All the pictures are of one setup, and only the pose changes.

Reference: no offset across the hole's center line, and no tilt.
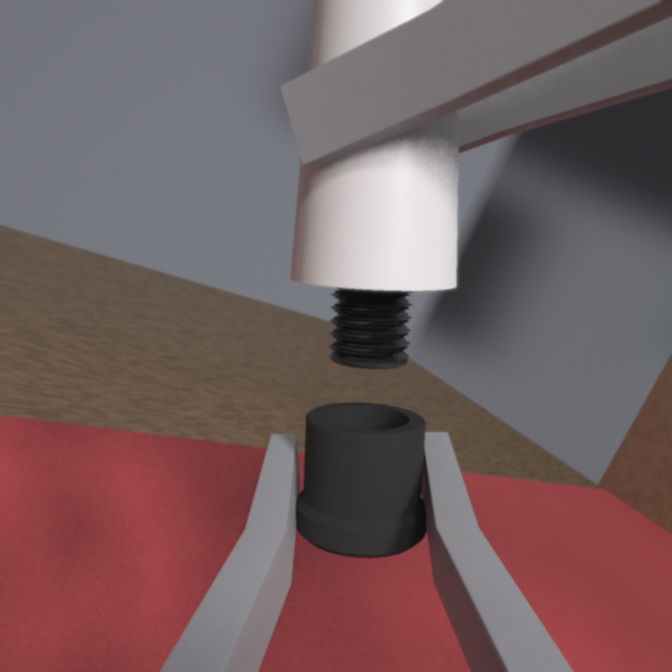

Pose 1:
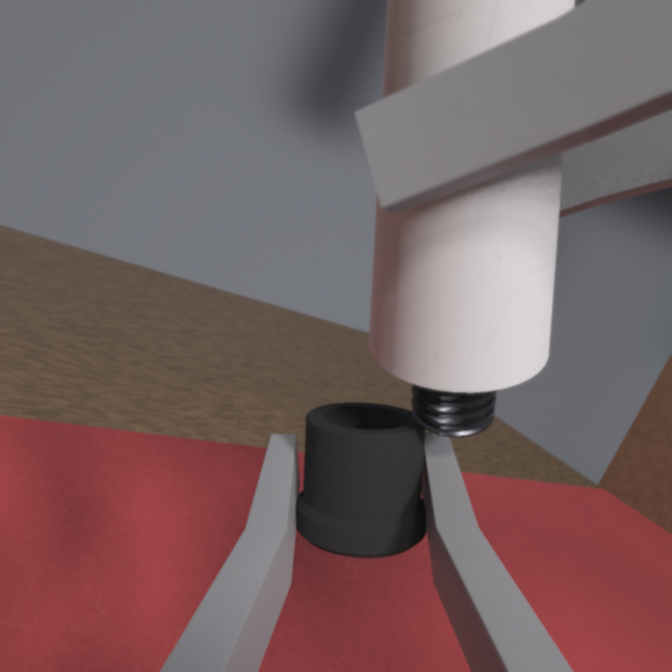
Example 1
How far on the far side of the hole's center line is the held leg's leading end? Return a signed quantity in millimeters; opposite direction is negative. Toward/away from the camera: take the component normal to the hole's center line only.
-3.3
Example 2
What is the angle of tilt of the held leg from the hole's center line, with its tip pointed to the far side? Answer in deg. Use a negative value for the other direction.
+20
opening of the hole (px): (365, 417)

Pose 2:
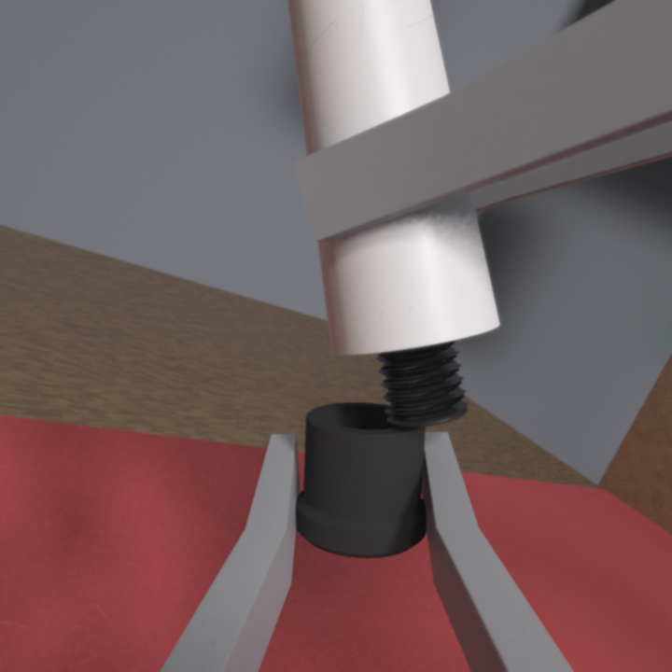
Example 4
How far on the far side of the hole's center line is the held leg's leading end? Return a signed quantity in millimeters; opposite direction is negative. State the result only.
-4.1
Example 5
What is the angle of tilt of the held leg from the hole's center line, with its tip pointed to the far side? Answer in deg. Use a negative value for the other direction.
-3
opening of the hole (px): (365, 417)

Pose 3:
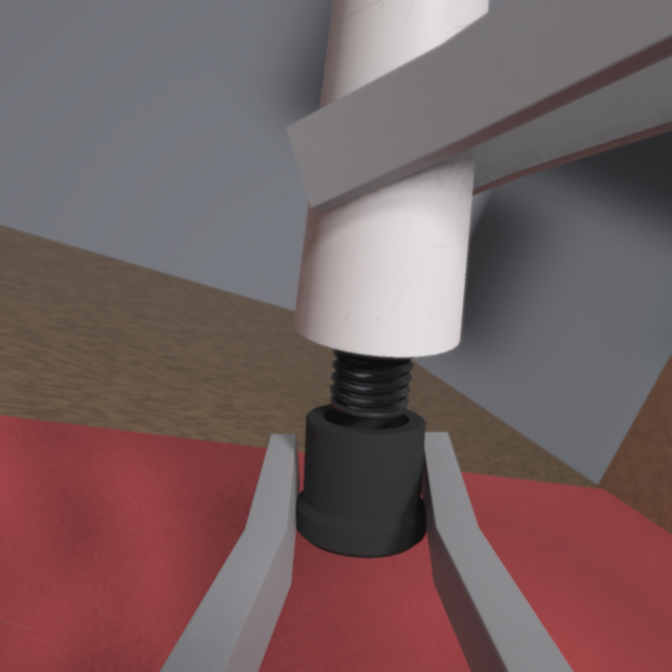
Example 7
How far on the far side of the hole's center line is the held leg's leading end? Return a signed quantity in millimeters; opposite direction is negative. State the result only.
+0.1
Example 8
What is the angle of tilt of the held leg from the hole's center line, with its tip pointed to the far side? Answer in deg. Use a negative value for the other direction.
+8
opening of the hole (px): (365, 417)

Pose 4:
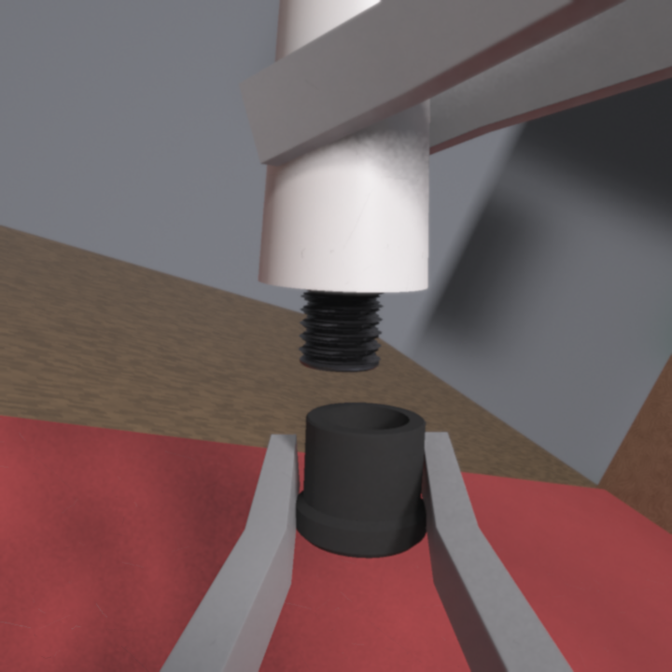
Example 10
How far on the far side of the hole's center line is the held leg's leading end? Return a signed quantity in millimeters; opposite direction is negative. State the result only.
-3.3
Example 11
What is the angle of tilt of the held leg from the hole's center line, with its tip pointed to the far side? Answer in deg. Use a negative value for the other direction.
0
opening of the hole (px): (365, 417)
